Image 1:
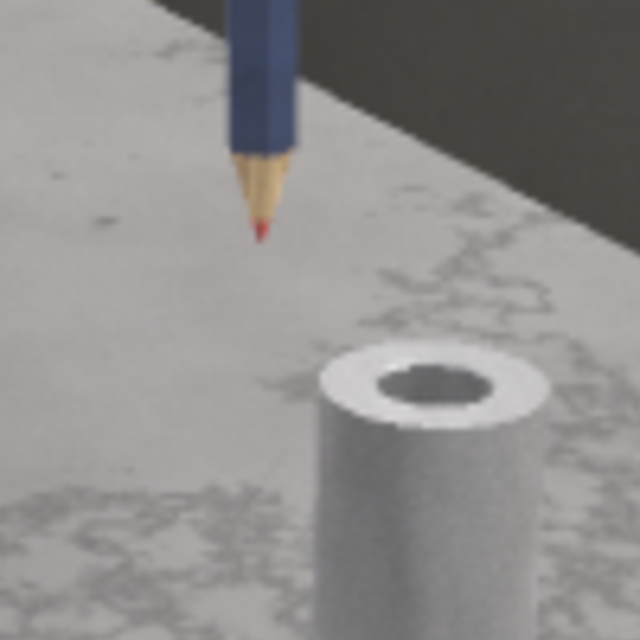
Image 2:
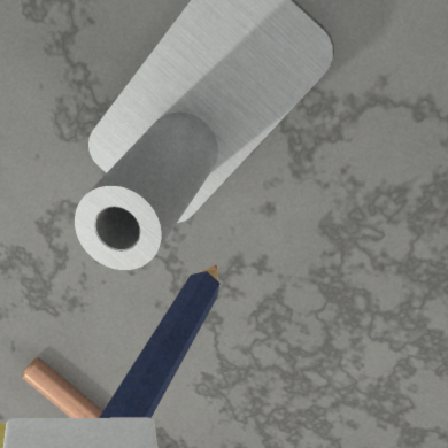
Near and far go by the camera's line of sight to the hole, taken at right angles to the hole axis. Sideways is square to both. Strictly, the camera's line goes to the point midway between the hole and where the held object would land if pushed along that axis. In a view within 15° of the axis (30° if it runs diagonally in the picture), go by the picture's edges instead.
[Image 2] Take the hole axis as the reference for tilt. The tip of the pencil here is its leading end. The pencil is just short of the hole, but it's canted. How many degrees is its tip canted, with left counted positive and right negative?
-2°
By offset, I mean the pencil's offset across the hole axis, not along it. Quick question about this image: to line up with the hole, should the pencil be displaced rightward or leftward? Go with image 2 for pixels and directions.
It should be displaced leftward.
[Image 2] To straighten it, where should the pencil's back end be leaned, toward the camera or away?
It should be leaned away from the camera.
